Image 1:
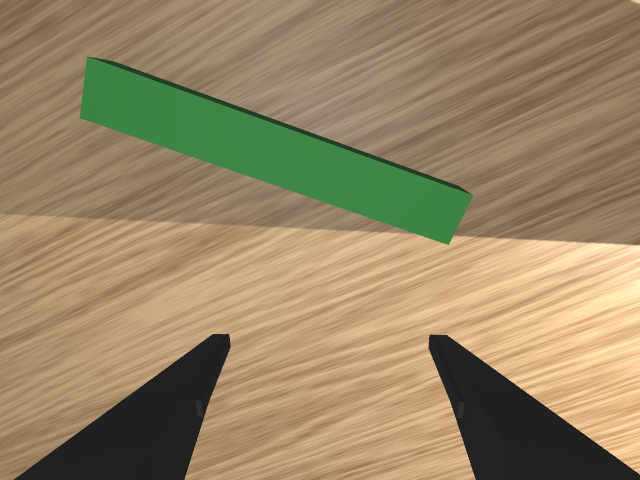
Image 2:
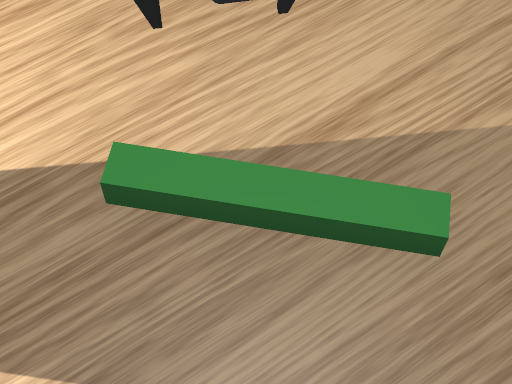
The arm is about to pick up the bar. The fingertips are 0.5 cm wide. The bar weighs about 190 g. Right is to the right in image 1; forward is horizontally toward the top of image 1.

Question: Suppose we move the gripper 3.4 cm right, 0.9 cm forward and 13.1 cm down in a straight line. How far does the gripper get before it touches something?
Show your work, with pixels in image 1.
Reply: Path of the gripper's tip: (328, 340) to (381, 208)
Height above the table: 14.6 cm to 1.5 cm
After 12.3 cm, a finger hits the bar at (432, 217).
Answer: About 12.3 cm
